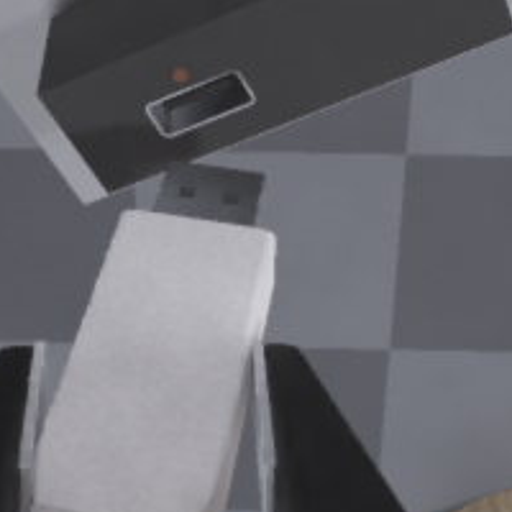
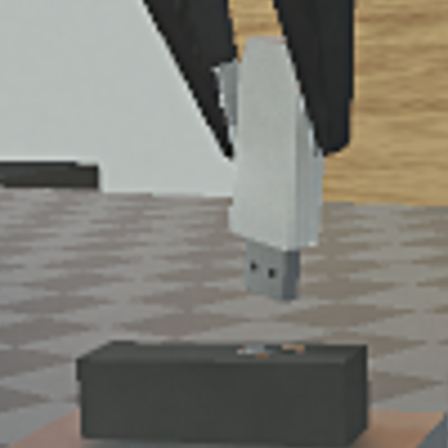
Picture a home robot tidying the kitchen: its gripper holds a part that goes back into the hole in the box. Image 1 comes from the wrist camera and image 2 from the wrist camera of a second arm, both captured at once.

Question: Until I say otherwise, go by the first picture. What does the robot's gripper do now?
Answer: Swing the part's rear end 10° right, pivoting on its leading end. Roll it 28° counterclockwise, as seen from its rear end. Shift the part 2.3 mm left and 2.7 mm to the near side. Then push it straight in.
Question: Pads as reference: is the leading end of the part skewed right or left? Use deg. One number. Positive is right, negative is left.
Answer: +13
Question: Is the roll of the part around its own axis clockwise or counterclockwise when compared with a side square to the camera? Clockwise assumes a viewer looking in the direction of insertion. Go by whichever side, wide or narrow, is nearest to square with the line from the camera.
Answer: counterclockwise
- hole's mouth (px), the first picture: [200, 104]
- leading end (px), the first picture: [217, 179]
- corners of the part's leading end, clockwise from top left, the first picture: [169, 158], [266, 172], [265, 201], [170, 187]
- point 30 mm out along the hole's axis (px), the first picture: [195, 274]
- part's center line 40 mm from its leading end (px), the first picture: [142, 441]
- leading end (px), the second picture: [270, 294]
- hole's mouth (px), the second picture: [271, 351]
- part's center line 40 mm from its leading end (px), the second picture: [282, 102]
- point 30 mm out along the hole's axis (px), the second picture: [263, 206]
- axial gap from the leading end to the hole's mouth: 11.3 mm
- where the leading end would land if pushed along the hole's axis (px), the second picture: [272, 347]
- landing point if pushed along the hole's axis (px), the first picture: [218, 121]
